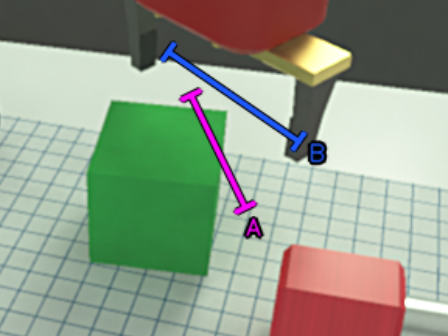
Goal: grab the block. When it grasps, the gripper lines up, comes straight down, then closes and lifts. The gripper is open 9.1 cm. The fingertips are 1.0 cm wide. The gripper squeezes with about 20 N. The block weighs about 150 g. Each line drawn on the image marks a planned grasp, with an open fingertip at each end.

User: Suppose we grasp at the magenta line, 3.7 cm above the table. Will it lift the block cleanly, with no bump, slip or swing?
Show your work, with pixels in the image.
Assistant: Open fingertips: (190, 95) and (245, 207)
Way in: clear.
The fingers overlap it by 1.5 cm from their tips.
They only catch its edge, so the first finger pushes it aside.
Answer: No.
